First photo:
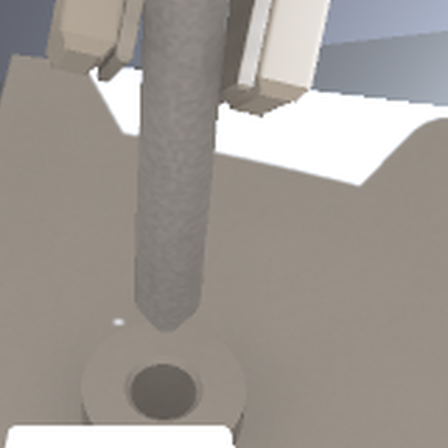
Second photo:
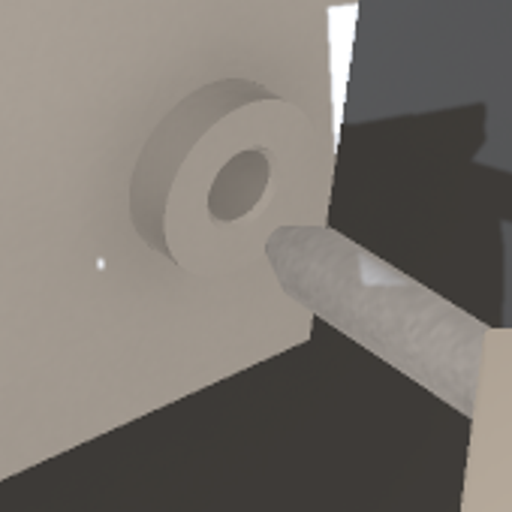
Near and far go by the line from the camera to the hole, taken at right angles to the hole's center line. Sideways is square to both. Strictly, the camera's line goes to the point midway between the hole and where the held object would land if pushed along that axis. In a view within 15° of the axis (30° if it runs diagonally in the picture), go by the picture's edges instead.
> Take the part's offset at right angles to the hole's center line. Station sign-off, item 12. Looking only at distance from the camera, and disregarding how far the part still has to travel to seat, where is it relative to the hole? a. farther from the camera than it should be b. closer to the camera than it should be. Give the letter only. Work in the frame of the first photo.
a
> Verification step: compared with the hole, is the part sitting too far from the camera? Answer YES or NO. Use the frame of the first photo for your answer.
YES
